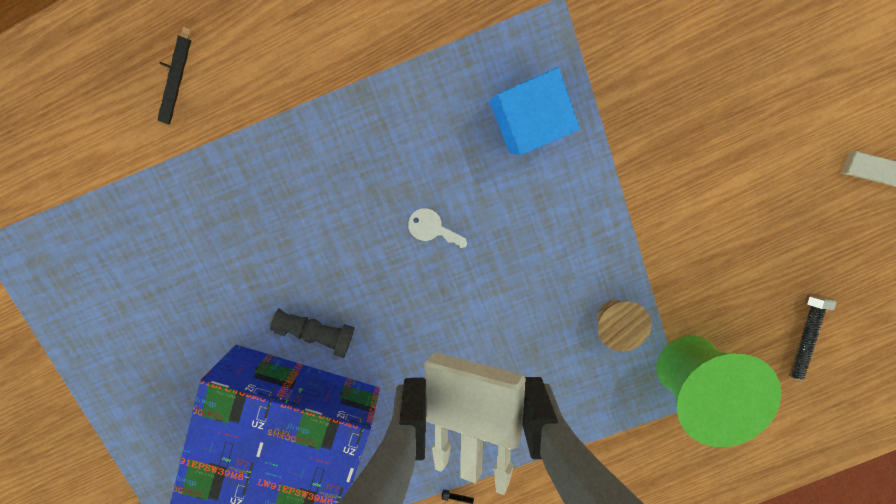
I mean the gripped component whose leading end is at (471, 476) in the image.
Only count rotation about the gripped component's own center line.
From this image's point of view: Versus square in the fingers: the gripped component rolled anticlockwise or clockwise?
clockwise
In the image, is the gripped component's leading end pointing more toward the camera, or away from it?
away
